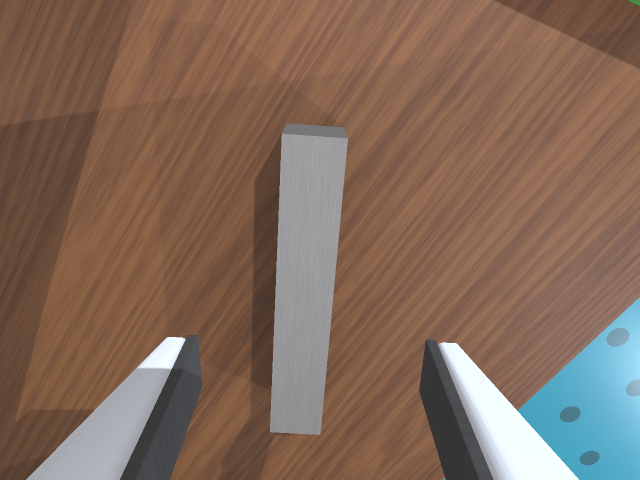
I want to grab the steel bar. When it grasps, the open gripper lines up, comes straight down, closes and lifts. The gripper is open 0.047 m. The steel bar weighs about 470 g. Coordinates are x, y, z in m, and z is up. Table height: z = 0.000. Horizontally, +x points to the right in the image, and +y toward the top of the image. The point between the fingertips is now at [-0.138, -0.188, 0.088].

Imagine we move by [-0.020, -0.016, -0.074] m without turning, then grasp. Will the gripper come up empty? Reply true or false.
true

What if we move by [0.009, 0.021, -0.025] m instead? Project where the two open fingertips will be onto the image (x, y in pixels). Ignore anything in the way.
[254, 226] and [444, 231]

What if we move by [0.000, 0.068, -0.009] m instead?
[175, 8] and [443, 15]

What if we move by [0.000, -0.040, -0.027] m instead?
[235, 416] and [392, 419]

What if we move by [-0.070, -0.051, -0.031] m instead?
[17, 433] and [167, 436]

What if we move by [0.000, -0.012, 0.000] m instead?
[206, 406] and [417, 410]
